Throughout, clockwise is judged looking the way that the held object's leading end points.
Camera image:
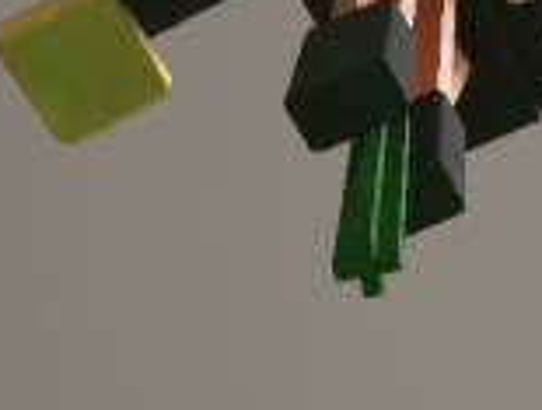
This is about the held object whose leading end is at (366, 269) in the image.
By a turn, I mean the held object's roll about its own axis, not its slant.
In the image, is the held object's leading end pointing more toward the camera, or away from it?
toward
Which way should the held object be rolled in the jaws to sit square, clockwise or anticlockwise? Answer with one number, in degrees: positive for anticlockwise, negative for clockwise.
-15.5
